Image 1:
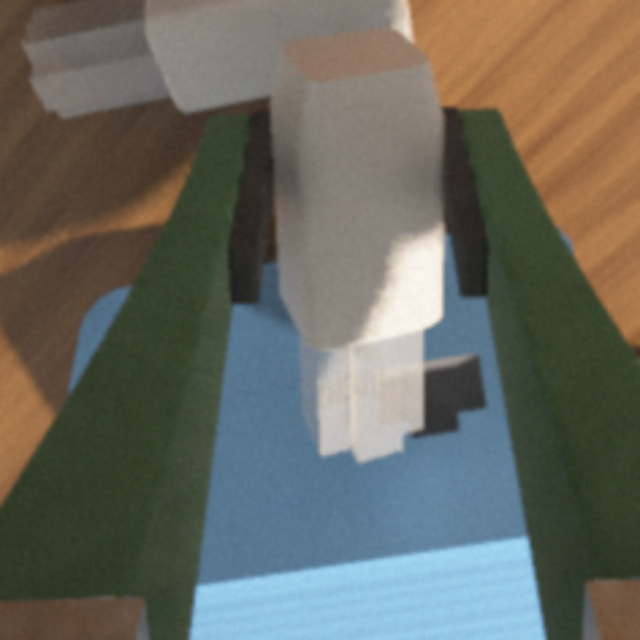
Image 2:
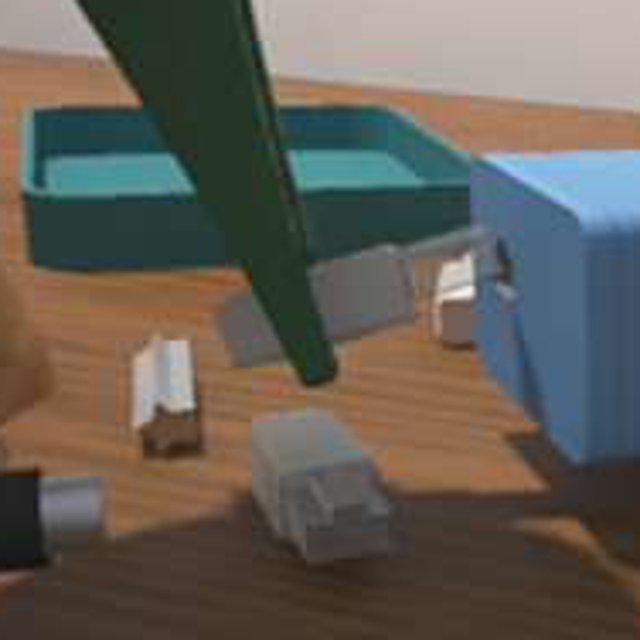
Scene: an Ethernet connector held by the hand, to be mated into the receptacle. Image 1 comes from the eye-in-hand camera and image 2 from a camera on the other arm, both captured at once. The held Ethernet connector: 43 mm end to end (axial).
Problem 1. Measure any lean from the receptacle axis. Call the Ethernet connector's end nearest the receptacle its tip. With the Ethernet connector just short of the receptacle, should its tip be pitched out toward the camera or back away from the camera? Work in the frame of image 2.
Back away from the camera
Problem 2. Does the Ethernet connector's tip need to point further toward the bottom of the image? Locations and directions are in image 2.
Yes
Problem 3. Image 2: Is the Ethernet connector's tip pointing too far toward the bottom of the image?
No
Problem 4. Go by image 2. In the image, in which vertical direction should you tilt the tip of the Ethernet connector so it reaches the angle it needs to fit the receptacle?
Down
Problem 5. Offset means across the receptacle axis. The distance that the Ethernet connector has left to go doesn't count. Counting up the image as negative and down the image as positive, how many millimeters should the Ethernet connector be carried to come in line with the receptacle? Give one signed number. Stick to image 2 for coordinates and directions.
+3.0 mm
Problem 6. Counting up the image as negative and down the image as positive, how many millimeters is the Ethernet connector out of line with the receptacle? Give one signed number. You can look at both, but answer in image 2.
-3.0 mm
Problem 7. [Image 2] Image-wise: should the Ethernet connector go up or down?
Down
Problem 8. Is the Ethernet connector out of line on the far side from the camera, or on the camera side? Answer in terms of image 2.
On the camera side, 8.5 mm.
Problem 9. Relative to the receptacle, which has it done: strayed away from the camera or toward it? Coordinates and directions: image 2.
toward
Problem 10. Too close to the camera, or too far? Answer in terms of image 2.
Too close.
